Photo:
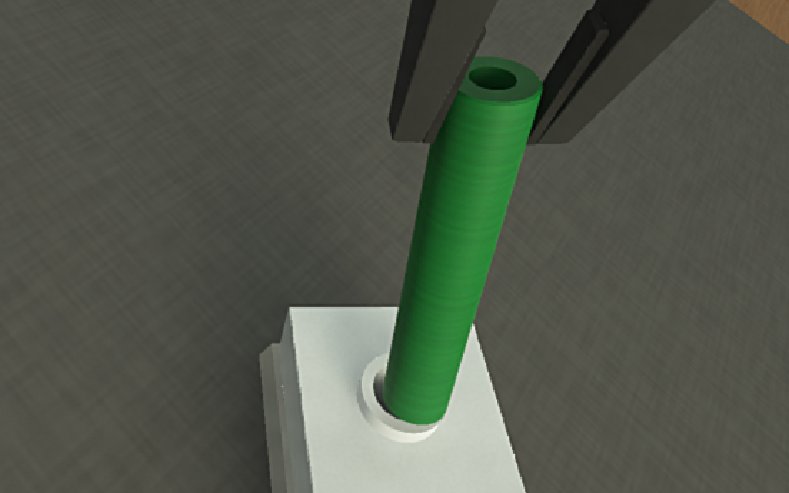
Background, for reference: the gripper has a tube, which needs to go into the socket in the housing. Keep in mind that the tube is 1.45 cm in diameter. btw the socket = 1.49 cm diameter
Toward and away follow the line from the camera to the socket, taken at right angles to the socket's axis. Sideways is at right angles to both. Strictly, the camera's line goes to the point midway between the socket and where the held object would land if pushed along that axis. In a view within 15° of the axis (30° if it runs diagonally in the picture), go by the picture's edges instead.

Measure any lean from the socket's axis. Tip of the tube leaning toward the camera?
Yes

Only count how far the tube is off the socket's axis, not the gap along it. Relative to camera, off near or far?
Near

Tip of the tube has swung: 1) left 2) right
2

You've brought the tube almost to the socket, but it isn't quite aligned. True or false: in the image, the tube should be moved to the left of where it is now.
True

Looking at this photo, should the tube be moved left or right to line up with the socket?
It should be moved left.
